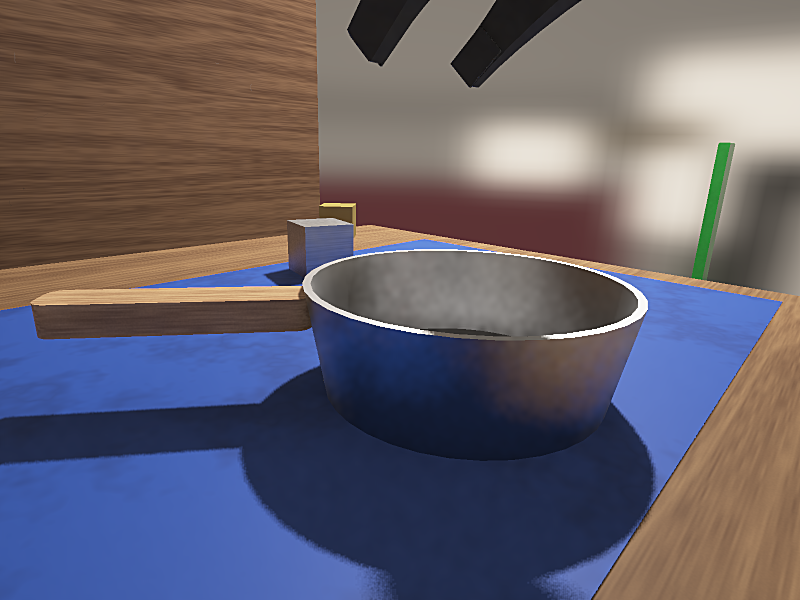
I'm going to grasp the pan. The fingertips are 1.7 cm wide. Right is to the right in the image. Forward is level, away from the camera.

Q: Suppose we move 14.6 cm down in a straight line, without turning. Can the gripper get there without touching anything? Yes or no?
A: No
